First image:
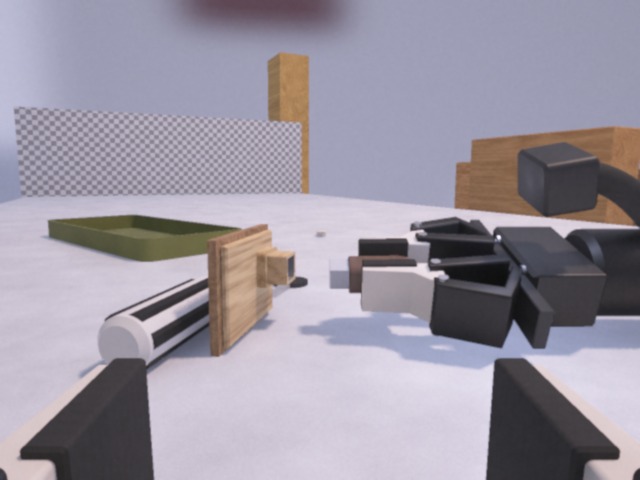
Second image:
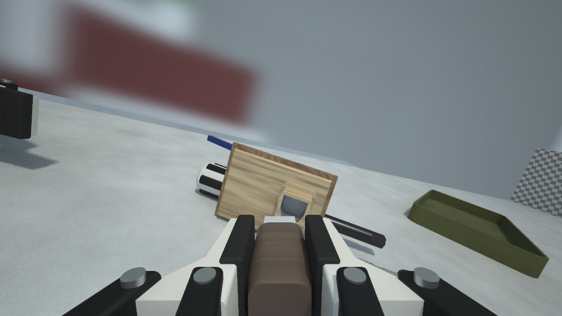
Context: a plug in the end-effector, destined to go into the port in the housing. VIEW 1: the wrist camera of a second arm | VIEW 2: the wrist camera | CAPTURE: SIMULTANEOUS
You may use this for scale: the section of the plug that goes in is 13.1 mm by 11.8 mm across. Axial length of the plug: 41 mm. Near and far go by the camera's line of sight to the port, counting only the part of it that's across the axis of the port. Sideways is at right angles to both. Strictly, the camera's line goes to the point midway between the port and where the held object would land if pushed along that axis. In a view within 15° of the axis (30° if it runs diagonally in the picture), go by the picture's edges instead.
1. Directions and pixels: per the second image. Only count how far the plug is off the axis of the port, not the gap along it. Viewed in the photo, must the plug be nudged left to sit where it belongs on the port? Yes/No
No

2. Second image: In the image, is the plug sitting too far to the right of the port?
No

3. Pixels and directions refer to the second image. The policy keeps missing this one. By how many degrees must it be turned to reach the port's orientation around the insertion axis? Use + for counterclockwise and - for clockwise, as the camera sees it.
-17°

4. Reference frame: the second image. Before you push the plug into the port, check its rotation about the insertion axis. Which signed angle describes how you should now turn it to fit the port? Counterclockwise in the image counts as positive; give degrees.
-17°

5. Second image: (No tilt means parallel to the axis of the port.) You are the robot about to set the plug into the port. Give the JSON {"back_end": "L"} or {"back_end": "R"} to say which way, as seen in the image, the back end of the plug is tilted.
{"back_end": "R"}

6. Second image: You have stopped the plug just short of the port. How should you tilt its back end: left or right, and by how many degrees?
Left, 11°

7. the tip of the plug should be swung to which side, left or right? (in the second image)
right

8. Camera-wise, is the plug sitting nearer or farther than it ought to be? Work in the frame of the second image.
farther

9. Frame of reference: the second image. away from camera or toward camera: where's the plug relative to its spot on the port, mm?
away from camera, 2.1 mm
